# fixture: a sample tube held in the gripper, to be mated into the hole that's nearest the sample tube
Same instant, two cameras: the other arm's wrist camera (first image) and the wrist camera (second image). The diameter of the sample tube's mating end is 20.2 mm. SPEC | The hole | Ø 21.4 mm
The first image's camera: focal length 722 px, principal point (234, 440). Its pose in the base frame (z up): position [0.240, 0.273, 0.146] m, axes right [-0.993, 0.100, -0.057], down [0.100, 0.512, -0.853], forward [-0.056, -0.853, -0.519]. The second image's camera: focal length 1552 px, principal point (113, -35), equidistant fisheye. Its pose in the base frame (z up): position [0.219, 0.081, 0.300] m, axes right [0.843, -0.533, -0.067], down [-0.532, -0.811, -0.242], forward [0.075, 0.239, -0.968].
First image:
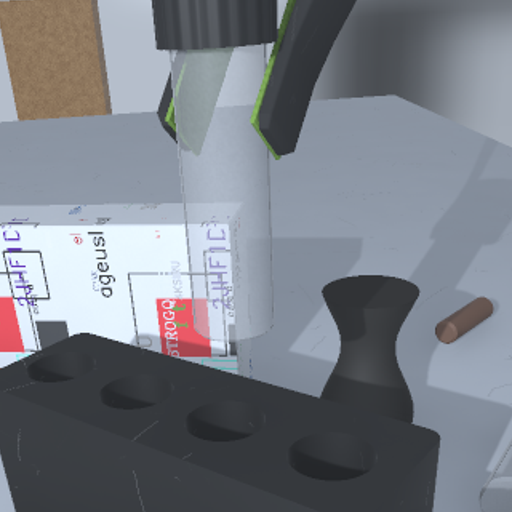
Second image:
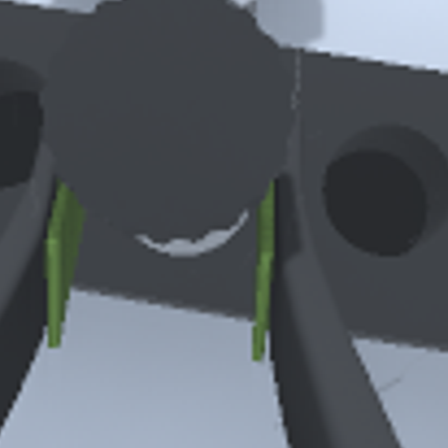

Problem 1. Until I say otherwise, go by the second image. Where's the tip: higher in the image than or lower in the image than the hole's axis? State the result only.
Lower
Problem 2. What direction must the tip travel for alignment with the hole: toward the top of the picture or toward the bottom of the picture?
Up
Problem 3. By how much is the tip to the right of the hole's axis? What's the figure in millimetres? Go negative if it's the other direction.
-1
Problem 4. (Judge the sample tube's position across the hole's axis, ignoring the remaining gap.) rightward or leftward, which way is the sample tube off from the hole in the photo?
leftward
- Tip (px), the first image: (234, 327)
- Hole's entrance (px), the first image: (225, 420)
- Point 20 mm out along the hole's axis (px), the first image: (219, 350)
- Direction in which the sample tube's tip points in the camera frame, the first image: [0.06, 0.85, 0.52]
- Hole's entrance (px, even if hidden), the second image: (191, 157)
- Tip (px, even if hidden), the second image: (183, 185)
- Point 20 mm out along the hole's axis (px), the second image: (189, 141)
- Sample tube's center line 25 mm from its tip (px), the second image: (179, 166)
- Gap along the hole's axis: 23 mm
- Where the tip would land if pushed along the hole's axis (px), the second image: (187, 200)
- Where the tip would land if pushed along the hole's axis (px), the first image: (239, 408)
